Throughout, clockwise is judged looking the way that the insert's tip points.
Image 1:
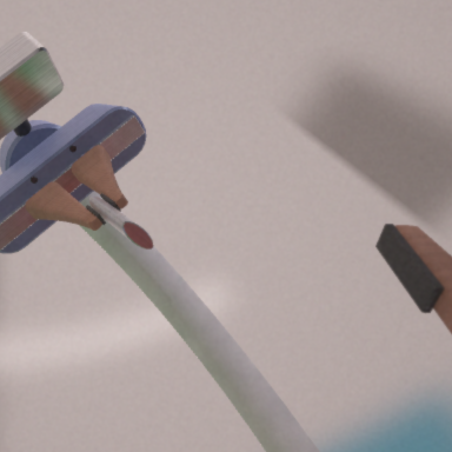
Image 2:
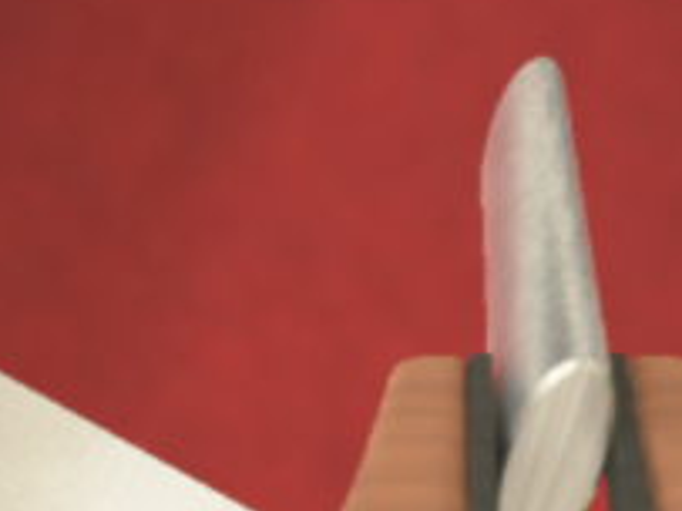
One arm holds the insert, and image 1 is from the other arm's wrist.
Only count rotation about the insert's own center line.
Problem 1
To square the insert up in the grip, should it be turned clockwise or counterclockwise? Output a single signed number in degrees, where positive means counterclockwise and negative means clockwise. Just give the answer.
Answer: 11
